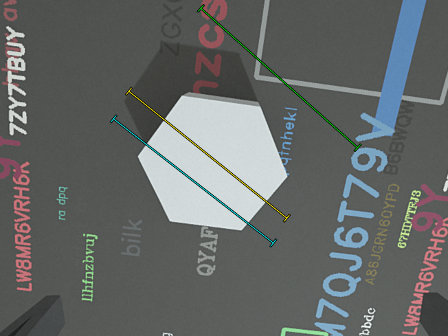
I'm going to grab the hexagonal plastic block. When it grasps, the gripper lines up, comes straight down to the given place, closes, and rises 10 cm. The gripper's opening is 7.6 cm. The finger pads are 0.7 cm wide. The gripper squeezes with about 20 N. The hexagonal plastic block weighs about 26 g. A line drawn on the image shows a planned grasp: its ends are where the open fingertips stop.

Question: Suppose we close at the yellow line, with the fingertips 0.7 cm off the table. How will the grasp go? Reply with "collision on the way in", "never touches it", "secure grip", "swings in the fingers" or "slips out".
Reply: secure grip
